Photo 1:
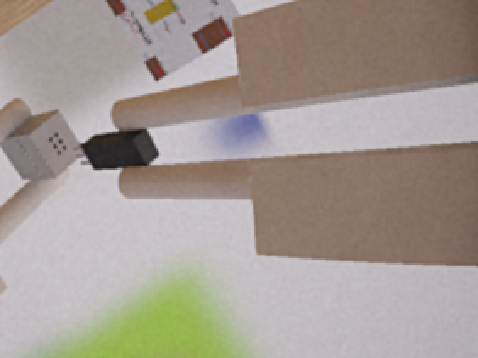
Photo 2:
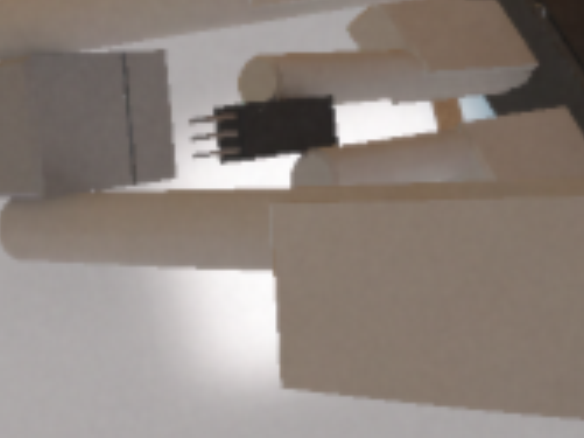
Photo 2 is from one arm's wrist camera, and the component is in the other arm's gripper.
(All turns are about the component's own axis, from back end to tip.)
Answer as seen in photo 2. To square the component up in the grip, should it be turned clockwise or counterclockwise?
Counterclockwise
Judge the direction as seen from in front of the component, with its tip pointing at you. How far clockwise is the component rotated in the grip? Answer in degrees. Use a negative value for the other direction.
28
